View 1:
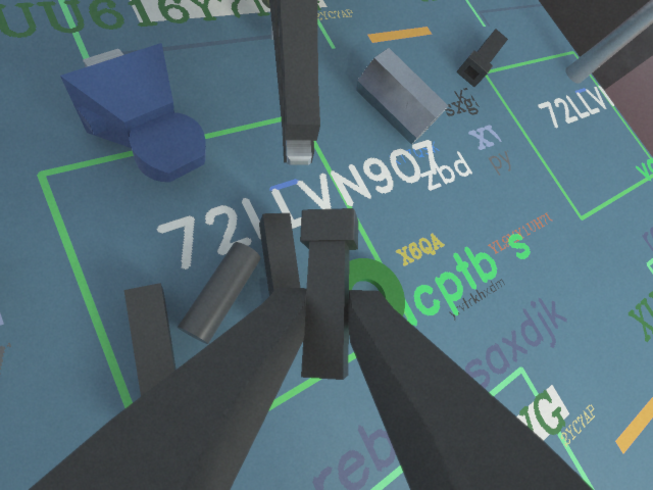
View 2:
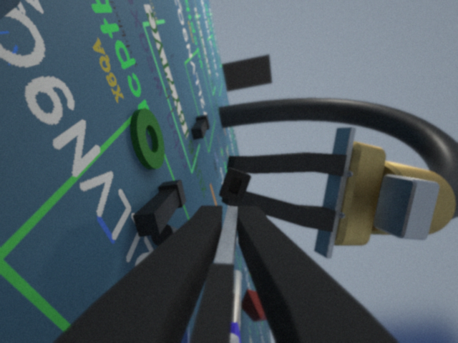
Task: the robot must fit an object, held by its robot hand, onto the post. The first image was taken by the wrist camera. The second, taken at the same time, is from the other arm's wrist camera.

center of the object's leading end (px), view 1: [331, 215]
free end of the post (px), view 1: [299, 162]
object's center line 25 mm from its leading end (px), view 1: [328, 291]
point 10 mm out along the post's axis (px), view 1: [300, 189]
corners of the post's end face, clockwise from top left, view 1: [290, 160], [308, 160], [307, 165], [290, 165]
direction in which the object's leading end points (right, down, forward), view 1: [0.04, -0.97, 0.23]
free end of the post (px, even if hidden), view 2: [233, 213]
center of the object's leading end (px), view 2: [235, 185]
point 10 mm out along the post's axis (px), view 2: [234, 207]
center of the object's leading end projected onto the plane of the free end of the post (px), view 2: [233, 194]
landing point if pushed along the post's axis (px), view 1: [326, 163]
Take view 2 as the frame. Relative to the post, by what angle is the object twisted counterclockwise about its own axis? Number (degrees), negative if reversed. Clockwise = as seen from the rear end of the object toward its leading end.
19.0
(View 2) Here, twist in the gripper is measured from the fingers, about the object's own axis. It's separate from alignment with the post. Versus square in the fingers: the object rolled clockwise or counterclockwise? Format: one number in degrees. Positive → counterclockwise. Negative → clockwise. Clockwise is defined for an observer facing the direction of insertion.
10.7
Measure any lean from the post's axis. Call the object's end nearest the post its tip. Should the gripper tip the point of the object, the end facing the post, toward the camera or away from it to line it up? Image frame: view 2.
Away from it
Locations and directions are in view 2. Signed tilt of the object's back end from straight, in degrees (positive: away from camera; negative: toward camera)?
+6.5°
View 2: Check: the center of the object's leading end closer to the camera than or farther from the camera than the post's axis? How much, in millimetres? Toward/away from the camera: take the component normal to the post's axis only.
9 mm closer
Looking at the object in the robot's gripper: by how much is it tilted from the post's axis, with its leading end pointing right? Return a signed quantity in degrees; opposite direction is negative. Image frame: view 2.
3.8
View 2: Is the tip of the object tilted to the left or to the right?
The tip is tilted to the right.
